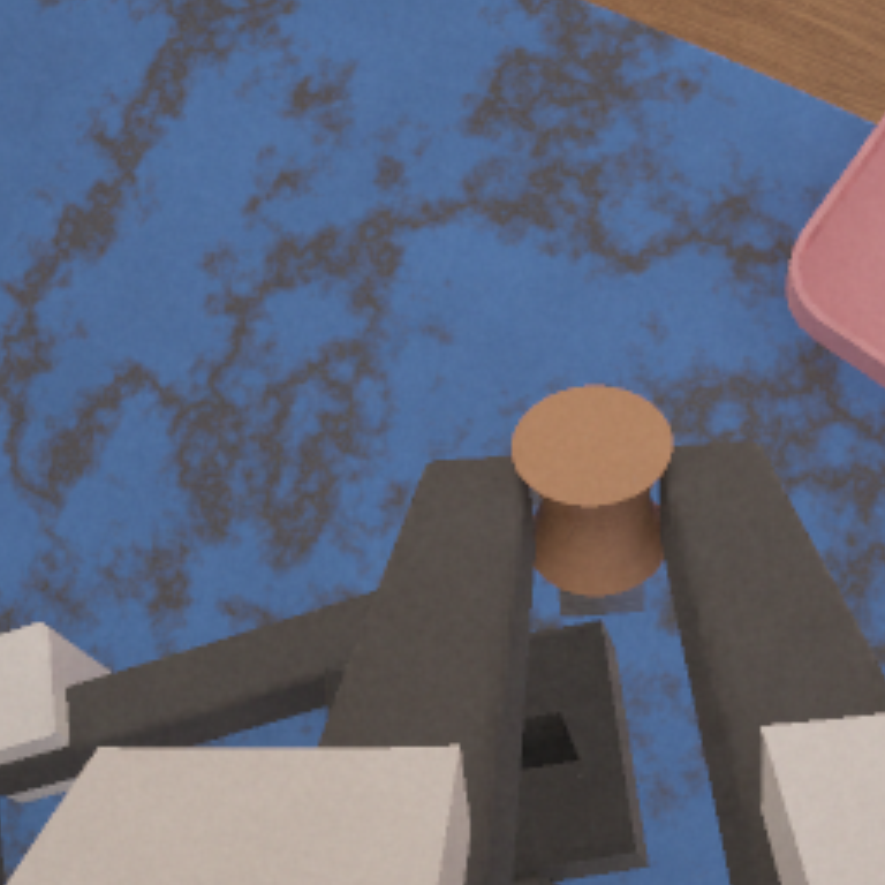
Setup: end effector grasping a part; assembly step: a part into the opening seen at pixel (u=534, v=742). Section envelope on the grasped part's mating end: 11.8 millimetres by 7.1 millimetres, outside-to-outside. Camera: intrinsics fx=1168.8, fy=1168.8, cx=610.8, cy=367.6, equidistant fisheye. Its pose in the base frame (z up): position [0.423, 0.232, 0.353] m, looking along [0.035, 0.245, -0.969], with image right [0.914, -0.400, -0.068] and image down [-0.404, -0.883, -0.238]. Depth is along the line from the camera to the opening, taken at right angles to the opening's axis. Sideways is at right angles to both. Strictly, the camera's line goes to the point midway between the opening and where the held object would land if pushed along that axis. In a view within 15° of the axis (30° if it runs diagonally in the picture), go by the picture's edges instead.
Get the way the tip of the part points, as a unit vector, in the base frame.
[-0.22, -0.42, -0.88]
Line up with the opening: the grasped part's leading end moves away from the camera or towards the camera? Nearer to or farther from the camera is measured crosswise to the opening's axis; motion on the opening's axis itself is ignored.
Towards
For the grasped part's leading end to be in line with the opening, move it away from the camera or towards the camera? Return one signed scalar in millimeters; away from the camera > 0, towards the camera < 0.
-5
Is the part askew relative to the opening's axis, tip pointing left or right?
Left
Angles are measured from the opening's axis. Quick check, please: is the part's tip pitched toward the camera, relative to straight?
Yes
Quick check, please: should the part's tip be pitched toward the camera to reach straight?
No
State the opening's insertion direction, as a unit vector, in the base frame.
[-0.04, -0.35, -0.93]
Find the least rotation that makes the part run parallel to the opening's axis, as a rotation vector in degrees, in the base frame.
[5, -10, 3]
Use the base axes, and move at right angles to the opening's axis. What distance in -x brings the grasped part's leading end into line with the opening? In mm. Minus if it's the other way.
19
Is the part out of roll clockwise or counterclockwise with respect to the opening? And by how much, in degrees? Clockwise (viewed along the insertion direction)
Clockwise, 2.8 degrees
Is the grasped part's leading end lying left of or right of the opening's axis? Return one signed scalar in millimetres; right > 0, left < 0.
20
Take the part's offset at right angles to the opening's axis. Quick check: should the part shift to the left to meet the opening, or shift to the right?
It should shift to the left.
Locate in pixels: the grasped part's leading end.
[601, 594]
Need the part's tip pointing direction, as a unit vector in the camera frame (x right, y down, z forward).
[0.03, 0.67, 0.74]
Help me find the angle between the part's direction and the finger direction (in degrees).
54.7 degrees
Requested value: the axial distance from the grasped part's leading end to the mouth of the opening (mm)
25 mm
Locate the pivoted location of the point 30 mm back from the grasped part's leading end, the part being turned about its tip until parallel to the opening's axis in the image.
[558, 498]
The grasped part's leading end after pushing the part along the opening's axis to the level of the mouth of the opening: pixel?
[627, 652]
